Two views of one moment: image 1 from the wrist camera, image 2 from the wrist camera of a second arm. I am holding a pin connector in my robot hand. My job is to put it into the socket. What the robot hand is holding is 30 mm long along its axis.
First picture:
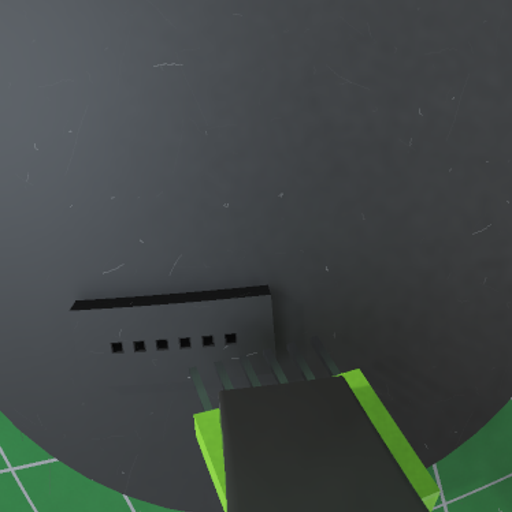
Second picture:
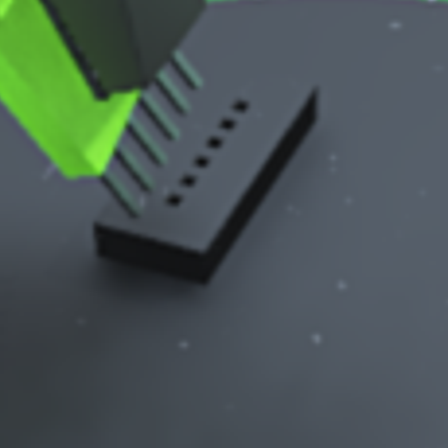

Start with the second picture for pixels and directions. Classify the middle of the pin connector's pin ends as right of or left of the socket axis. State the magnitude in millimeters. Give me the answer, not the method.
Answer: 4.2 mm left

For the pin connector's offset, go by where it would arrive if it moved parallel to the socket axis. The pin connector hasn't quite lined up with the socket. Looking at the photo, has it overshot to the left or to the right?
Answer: It has overshot to the left.

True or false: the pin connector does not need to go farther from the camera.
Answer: False

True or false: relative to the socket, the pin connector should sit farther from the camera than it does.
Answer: True

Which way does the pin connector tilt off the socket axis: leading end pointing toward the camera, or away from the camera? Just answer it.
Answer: Away

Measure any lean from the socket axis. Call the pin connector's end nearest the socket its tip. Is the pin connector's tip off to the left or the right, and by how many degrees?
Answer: The right, 27°
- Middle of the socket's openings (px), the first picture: (173, 344)
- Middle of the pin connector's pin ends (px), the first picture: (254, 354)
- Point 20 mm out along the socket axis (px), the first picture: (164, 406)
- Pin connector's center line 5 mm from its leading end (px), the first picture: (267, 380)
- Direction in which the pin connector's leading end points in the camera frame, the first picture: [-0.33, -0.45, 0.83]
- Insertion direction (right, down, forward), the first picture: [-0.05, -0.09, 0.99]
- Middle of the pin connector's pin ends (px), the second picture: (168, 149)
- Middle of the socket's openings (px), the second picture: (207, 151)
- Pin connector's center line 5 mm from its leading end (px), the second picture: (143, 118)
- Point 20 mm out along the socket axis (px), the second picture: (198, 5)
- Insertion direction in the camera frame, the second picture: [0.09, 0.79, 0.61]
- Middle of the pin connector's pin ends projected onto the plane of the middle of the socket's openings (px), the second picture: (173, 219)
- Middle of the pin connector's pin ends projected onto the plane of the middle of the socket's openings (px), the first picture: (250, 329)

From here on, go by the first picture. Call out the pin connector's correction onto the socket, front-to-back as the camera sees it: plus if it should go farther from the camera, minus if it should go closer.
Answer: +2.5 mm
